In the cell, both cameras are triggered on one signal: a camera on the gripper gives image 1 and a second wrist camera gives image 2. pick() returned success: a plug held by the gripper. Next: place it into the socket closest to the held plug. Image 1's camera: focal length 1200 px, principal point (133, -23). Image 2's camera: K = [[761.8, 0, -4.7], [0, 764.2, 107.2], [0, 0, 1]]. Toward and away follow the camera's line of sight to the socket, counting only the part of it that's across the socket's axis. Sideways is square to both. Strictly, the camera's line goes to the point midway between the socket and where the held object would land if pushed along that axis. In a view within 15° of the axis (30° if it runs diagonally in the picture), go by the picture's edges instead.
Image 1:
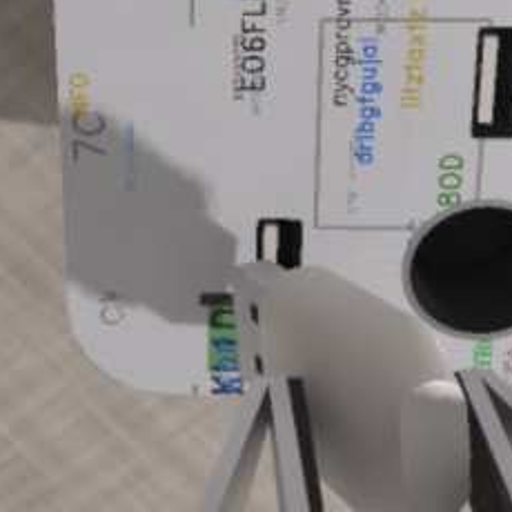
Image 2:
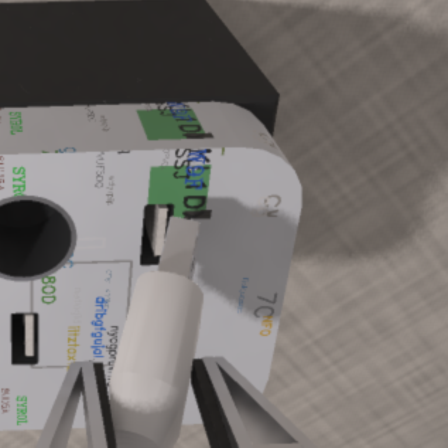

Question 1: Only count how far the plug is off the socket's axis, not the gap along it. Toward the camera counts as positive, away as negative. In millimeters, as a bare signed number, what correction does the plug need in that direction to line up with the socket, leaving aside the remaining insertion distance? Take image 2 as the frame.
-1.3

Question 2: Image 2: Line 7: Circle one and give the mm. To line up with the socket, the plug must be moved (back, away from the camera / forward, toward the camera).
Back, away from the camera, 1.3 mm

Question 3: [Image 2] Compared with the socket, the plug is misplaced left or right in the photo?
Right

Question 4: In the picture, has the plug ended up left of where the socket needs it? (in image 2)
No

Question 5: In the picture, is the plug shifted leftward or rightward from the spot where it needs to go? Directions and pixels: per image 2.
It's shifted rightward.

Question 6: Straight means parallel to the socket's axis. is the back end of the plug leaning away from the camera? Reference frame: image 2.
yes

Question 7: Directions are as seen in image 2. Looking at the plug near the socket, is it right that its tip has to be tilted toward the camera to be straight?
No

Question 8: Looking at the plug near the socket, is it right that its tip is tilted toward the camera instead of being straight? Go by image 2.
Yes

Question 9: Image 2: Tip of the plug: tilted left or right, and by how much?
Right by 26°
